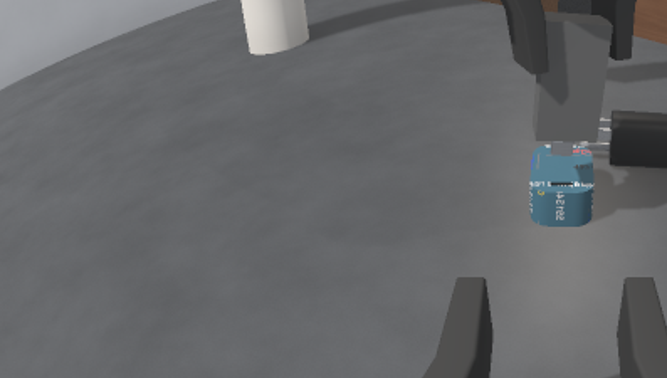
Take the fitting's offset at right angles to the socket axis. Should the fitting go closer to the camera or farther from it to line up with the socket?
Farther
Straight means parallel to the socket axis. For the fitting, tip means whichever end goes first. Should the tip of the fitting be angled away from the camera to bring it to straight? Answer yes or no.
yes
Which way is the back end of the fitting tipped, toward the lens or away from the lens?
Away from the lens
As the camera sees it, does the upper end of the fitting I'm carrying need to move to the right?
No
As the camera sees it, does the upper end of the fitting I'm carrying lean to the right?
Yes
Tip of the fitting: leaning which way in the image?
Left
